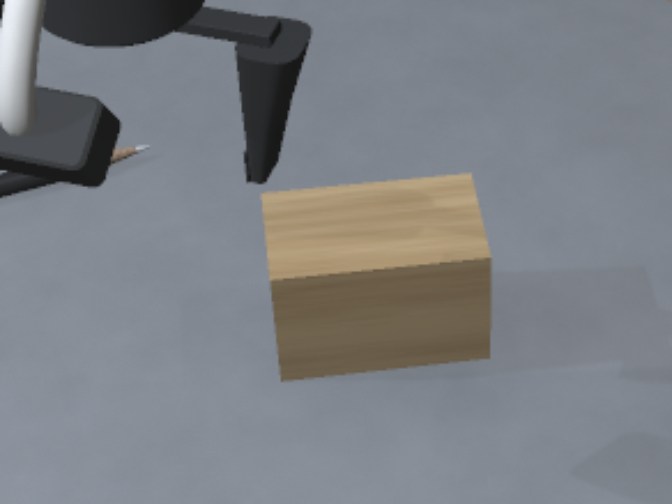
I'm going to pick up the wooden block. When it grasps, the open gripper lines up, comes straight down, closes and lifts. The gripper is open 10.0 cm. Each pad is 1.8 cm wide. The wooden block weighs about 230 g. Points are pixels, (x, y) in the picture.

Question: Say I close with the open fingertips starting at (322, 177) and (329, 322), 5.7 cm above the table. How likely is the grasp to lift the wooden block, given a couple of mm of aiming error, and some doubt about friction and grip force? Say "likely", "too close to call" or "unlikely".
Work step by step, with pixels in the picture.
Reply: Way in: clear.
The fingers overlap it by 0.7 cm from their tips.
Width at the pads: 6.1 cm
Once gripped, the pads press on it head-on.
Weight: about 230 g
Center of mass: (376, 276), 2.2 cm horizontally from the middle of where it's gripped
The pads can hold that.
Answer: likely
